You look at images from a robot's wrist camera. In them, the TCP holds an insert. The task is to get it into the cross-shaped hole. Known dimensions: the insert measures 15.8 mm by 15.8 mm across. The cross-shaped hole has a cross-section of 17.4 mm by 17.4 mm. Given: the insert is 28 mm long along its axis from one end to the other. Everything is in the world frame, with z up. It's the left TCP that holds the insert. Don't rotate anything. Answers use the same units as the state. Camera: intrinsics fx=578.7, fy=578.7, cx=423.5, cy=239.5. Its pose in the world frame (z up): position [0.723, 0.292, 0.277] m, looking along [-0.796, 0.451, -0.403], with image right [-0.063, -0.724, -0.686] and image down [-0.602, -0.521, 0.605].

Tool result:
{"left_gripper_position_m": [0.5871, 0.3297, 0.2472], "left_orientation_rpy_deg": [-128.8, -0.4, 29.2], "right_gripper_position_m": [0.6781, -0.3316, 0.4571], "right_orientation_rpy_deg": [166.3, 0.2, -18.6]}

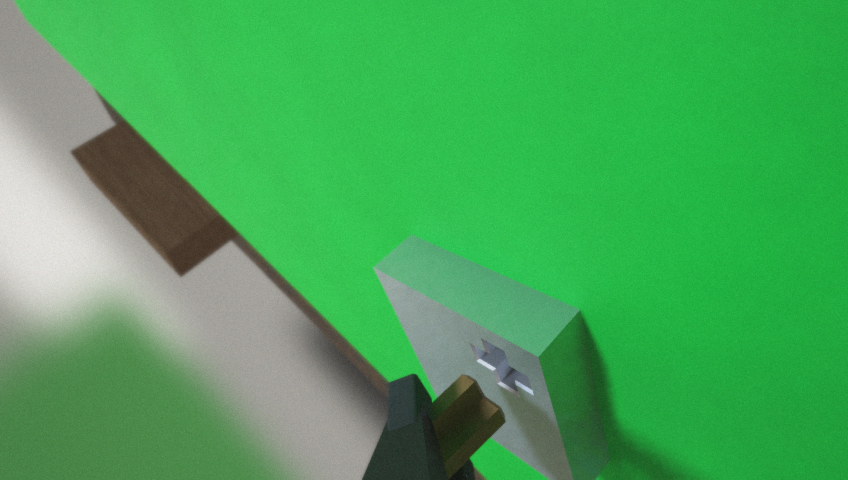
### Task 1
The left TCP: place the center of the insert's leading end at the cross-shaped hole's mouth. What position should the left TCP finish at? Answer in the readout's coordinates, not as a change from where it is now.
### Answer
[0.5871, 0.3313, 0.2388]

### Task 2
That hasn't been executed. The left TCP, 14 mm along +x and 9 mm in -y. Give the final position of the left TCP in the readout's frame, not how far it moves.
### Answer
[0.6011, 0.3207, 0.2472]
